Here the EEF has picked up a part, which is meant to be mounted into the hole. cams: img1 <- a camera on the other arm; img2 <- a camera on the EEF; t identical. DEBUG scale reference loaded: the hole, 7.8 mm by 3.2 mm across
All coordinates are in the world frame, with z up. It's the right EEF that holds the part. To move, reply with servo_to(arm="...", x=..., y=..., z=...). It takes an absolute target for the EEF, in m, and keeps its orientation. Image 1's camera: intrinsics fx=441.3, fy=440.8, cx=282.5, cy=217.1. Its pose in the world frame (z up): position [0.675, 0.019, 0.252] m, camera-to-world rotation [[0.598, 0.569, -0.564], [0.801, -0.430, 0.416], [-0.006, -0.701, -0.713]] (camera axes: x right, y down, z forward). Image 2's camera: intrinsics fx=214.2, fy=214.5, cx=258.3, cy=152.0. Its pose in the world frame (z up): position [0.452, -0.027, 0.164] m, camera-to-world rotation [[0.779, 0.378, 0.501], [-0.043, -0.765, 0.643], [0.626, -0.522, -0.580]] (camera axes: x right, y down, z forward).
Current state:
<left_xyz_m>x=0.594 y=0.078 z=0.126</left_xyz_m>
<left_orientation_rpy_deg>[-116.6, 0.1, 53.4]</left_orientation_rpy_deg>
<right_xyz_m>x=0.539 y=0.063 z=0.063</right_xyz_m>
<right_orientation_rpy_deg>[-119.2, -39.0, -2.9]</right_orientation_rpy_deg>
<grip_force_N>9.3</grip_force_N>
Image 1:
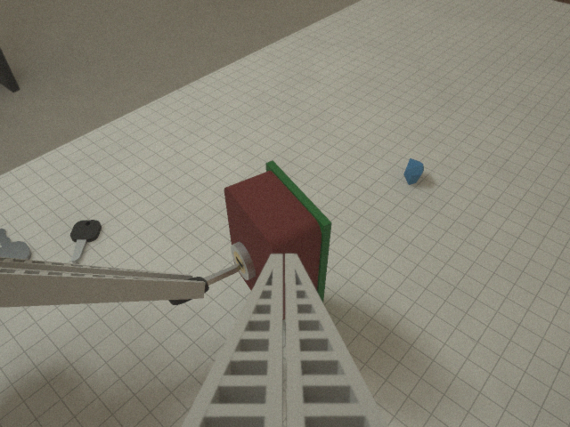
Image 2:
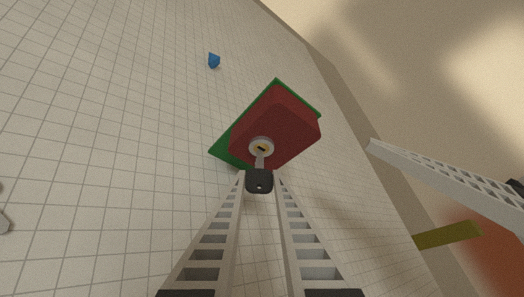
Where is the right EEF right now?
x=0.539 y=0.063 z=0.063
